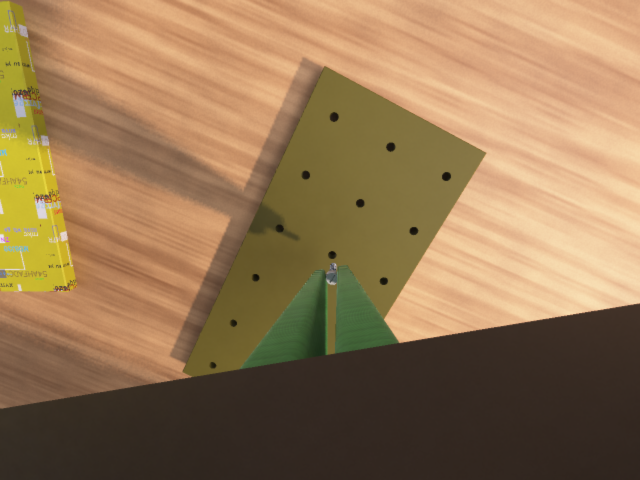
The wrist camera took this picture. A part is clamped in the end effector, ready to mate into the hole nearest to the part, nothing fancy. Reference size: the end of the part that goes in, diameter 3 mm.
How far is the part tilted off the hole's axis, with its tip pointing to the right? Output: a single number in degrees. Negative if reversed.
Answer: 0
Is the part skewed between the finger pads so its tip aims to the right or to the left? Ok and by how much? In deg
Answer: 3° right
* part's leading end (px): (333, 265)
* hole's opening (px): (332, 255)
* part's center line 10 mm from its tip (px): (332, 273)
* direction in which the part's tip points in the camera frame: [0.07, -0.26, 0.96]
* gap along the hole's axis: 16.9 mm
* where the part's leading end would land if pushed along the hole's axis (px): (334, 255)
